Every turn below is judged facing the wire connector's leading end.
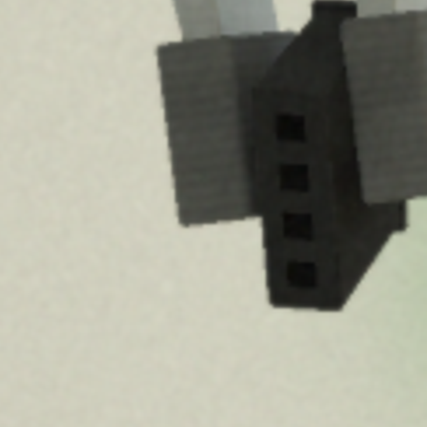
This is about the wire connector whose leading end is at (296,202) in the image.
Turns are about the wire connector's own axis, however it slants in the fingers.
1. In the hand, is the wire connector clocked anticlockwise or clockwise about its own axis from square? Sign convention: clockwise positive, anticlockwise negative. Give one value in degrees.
12
